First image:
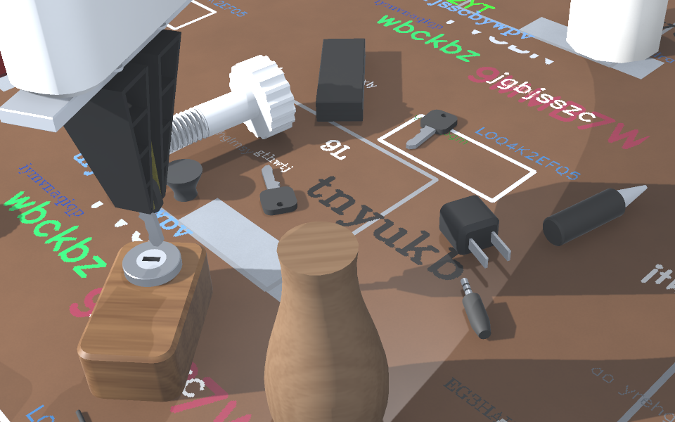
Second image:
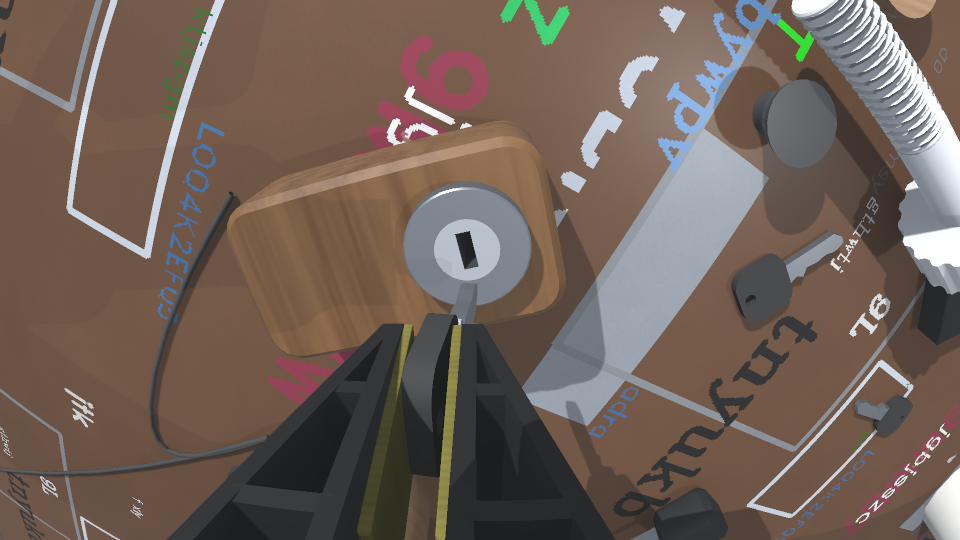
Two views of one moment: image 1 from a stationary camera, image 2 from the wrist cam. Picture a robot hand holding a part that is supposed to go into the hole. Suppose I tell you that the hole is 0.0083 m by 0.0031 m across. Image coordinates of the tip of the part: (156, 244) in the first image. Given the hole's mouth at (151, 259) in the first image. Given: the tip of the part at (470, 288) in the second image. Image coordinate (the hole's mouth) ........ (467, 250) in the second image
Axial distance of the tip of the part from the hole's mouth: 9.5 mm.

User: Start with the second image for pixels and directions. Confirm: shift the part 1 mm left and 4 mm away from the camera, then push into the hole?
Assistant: No. That move goes the wrong way. Swing the part's tail end 7 degrees right, pivoting on its leading end. Twist it 13 degrees counterclockwise, as seen from its tail end. Shift the part 1 mm left and 4 mm toward the camera. Then slide it straight in.
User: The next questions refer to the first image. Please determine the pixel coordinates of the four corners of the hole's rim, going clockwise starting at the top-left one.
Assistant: (143, 256), (160, 257), (159, 261), (141, 260)
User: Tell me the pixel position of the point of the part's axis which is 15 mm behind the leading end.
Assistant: (149, 221)
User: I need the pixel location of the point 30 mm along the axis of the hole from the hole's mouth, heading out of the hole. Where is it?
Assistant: (139, 208)
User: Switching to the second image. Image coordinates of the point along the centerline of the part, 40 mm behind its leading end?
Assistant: (424, 426)
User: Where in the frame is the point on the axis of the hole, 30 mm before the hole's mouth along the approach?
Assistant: (461, 324)
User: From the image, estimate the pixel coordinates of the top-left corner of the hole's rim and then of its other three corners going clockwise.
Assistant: (455, 234), (469, 230), (478, 266), (464, 269)
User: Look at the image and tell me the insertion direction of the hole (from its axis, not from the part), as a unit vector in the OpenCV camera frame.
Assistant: [0.00, -0.42, 0.91]
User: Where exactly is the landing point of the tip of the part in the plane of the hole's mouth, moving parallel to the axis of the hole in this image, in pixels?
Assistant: (471, 268)
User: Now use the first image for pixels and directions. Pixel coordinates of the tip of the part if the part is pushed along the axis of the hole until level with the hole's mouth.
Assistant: (160, 259)
